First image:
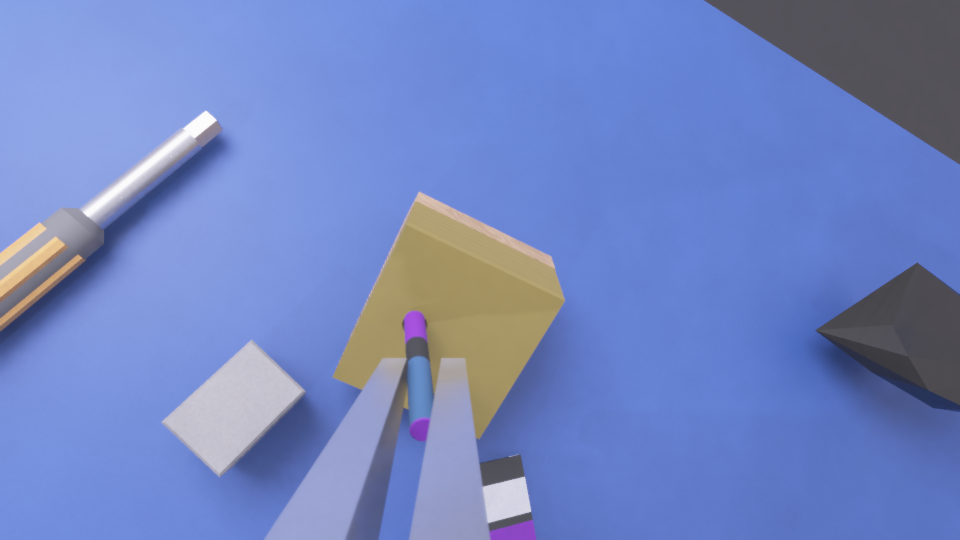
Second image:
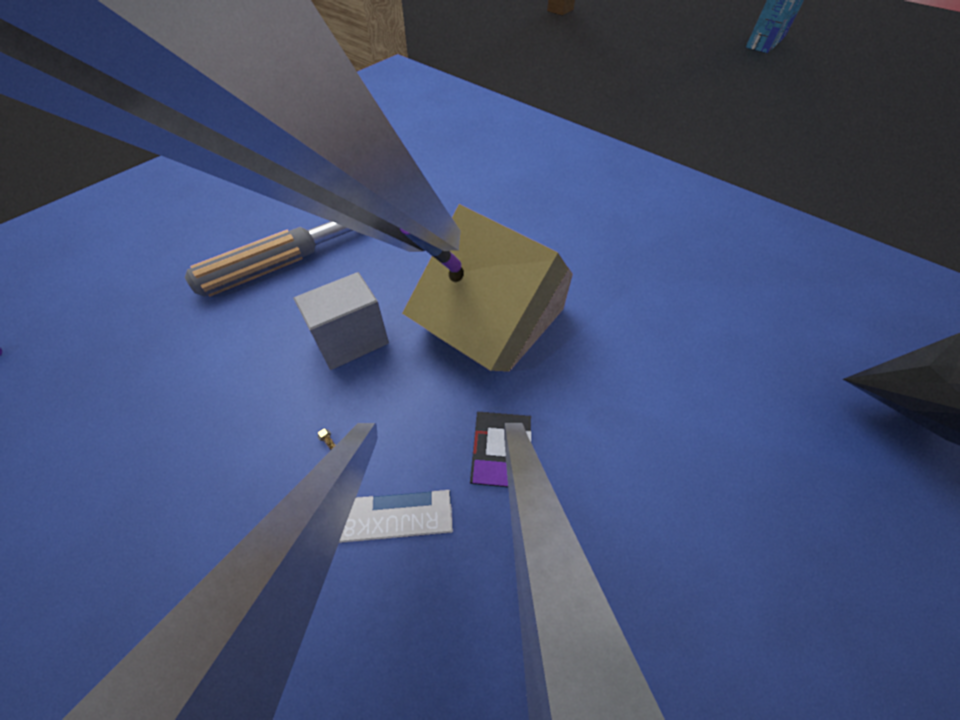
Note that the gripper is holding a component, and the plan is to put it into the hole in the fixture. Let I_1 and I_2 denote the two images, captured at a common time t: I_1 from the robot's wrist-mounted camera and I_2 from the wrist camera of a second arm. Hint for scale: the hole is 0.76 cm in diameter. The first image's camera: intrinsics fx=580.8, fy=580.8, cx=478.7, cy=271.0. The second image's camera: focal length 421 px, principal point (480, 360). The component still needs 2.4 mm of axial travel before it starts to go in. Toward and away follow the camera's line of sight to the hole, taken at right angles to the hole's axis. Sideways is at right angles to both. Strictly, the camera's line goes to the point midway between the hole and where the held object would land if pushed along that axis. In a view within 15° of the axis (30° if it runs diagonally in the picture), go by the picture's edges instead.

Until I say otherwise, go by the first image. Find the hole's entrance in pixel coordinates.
(414, 325)
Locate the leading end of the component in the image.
(414, 319)
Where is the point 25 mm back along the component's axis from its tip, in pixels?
(418, 364)
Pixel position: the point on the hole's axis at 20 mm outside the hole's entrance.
(406, 359)
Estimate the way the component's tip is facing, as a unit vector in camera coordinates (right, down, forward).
[-0.14, -0.37, 0.92]
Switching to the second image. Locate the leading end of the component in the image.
(455, 265)
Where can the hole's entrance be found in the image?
(456, 273)
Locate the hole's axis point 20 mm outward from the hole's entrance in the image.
(435, 261)
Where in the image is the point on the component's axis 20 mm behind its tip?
(440, 252)
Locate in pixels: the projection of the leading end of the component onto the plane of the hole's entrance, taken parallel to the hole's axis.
(457, 266)
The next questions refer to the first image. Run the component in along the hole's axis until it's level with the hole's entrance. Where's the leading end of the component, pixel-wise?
(415, 315)
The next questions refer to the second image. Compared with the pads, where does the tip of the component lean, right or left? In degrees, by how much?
left, 8°
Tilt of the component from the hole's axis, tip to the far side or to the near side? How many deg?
far side, 7°
